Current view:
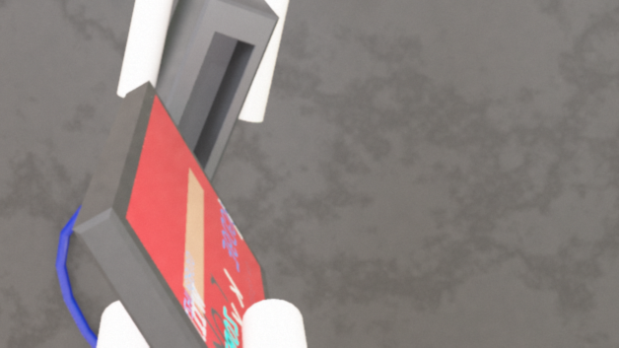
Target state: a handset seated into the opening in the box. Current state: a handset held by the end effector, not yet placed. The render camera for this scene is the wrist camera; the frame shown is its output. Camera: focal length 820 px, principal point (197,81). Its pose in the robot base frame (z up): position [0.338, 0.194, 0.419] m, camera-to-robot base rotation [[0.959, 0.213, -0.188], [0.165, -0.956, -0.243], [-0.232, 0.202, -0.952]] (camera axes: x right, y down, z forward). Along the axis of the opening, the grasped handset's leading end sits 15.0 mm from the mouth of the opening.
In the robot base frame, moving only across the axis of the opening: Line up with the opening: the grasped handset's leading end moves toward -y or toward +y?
+y
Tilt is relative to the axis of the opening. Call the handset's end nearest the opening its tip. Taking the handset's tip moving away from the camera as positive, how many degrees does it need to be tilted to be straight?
-7°
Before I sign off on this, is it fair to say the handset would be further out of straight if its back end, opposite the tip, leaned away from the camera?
No
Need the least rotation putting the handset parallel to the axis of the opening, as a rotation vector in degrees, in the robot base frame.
[4, 7, -1]
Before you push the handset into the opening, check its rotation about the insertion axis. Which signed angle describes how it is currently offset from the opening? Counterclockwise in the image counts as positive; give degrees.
+50°
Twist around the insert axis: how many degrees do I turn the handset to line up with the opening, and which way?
50°, clockwise
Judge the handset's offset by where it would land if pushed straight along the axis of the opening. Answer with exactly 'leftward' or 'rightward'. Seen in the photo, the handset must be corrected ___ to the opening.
rightward
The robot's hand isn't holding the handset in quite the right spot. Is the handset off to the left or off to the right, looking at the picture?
It's off to the left.
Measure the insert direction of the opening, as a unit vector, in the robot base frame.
[-0.34, 0.05, -0.94]
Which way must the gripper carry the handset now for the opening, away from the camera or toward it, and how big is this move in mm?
Toward the camera, 5.0 mm.
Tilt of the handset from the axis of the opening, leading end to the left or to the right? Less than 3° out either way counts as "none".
right
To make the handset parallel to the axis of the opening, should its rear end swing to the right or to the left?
right
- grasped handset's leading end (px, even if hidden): (197,183)
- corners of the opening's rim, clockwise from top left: (215,32), (255,46), (171,251), (133,240)
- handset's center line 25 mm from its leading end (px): (196,215)
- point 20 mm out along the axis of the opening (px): (199,174)
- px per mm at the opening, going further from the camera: 3.0
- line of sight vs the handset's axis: 20°
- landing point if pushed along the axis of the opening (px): (192,162)
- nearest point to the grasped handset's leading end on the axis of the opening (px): (197,166)
